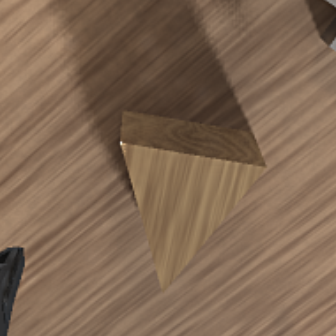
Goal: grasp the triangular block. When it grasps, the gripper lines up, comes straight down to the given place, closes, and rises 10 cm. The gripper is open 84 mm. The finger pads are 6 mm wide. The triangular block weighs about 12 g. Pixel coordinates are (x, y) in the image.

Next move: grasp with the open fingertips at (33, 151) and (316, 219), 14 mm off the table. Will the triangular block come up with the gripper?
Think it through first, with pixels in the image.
Way in: clear.
The fingers overlap it by 8 mm from their tips.
Width at the pads: 29 mm
Once gripped, the pads press on it about 25° from head-on.
Weight: about 12 g
Center of mass: (180, 183), 1 mm horizontally from the middle of where it's gripped
The pads can hold that.
Answer: Yes
